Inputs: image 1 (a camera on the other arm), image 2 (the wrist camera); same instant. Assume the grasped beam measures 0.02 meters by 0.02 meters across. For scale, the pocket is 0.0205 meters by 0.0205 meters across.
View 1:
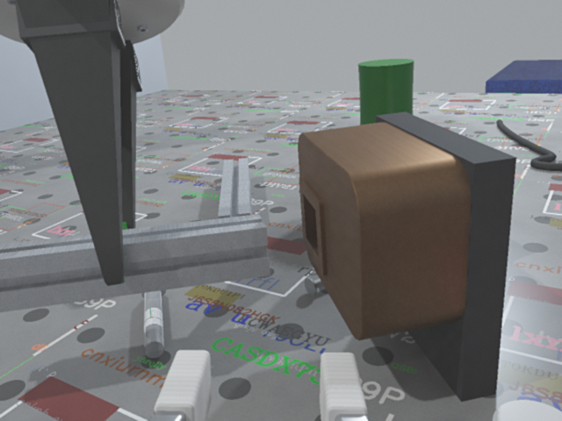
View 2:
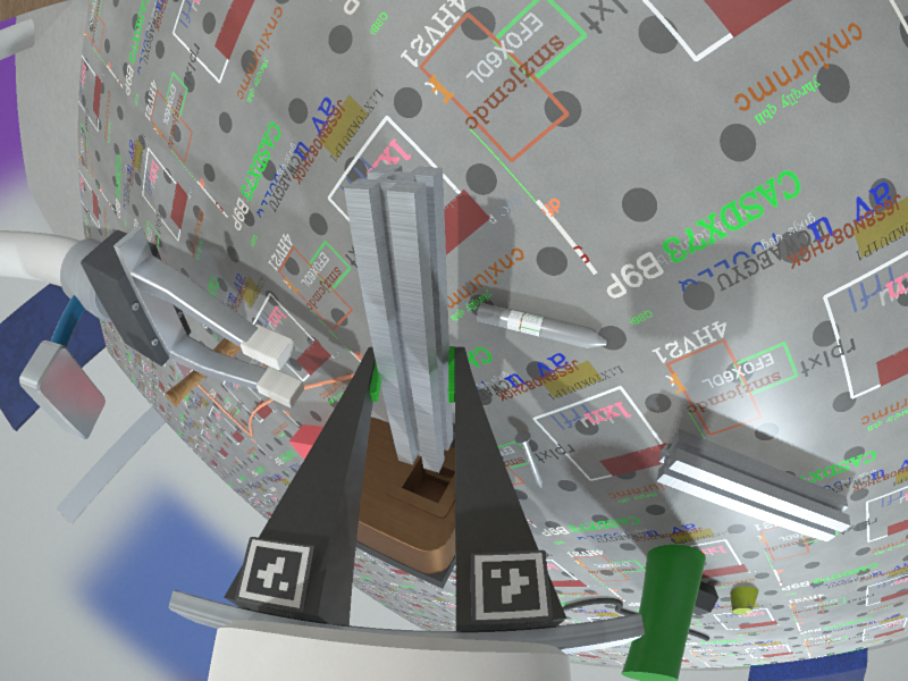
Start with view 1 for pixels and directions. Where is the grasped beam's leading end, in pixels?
(264, 243)
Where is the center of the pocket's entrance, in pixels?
(310, 224)
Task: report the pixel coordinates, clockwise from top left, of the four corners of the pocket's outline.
(302, 193), (315, 210), (318, 257), (306, 237)
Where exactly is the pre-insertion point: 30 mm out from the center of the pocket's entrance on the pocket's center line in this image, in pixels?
(238, 235)
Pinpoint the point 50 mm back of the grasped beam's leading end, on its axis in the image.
(138, 259)
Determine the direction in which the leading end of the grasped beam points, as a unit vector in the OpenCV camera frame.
[0.98, -0.11, 0.17]
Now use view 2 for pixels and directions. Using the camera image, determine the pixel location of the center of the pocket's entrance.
(428, 479)
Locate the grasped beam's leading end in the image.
(426, 449)
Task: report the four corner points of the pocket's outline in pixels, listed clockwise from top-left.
(420, 457), (455, 471), (438, 503), (401, 487)
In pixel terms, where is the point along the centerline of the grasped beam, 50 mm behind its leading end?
(416, 378)
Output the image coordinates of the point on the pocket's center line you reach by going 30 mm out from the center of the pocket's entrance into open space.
(425, 446)
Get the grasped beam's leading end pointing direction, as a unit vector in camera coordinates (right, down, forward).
[0.02, 0.74, 0.67]
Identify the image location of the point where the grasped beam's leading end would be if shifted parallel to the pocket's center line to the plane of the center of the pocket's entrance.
(428, 471)
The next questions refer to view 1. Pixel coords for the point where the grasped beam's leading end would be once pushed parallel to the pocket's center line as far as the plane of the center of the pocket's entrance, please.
(312, 236)
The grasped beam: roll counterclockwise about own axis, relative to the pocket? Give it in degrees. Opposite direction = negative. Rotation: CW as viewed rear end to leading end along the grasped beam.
+6.0
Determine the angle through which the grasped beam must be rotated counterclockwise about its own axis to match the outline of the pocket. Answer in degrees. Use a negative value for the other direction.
-6.0
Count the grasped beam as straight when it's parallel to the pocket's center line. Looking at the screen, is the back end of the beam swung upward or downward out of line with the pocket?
upward
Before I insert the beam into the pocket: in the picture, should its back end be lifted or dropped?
Dropped
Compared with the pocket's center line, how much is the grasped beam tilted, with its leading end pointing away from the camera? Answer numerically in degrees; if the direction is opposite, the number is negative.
+0.8
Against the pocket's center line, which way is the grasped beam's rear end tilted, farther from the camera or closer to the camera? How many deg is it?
closer, 0.8 degrees
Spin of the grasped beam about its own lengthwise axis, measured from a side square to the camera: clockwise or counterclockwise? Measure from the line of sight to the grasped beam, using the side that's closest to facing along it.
clockwise
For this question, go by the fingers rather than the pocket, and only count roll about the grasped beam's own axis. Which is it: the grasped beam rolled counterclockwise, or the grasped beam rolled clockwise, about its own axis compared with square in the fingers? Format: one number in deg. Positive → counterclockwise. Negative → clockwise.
-18.8
